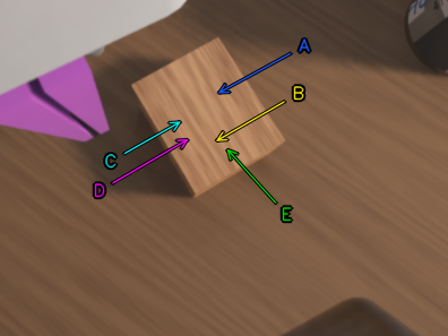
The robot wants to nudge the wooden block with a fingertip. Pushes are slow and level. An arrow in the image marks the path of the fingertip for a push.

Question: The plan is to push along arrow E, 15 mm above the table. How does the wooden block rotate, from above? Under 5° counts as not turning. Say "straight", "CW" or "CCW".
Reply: straight
